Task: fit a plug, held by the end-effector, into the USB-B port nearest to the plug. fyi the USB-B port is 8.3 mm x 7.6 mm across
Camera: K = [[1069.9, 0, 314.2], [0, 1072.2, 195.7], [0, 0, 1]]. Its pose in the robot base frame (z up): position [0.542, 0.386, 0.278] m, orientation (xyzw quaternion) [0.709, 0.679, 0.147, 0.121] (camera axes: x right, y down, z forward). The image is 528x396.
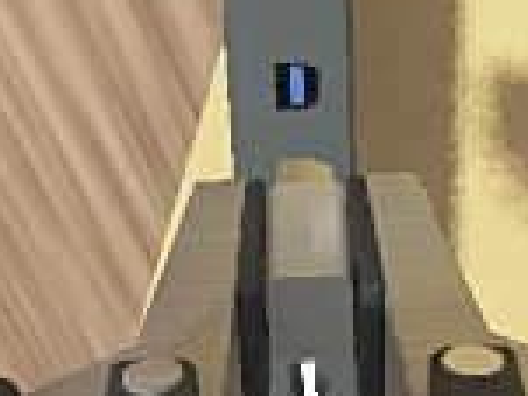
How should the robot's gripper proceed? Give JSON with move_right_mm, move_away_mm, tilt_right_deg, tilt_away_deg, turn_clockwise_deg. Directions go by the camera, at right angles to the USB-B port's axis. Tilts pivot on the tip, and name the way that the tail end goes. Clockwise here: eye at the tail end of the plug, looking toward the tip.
{"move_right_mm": 0.3, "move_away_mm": -2.8, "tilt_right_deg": 1, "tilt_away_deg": 1, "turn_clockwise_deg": 0}
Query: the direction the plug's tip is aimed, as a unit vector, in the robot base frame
[0.01, 0.02, -1.00]
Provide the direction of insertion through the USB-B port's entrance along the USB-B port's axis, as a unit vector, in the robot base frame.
[0.00, 0.00, -1.00]
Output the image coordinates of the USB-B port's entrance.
(297, 86)
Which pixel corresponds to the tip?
(305, 185)
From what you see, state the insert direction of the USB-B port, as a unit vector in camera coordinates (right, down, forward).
[-0.04, -0.37, 0.93]
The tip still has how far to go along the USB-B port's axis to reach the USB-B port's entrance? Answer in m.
0.0391 m
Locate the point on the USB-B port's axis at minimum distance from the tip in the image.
(305, 166)
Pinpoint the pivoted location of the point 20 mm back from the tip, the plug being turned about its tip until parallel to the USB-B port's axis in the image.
(311, 246)
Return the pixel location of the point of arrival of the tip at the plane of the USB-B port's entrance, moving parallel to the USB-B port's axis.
(297, 102)
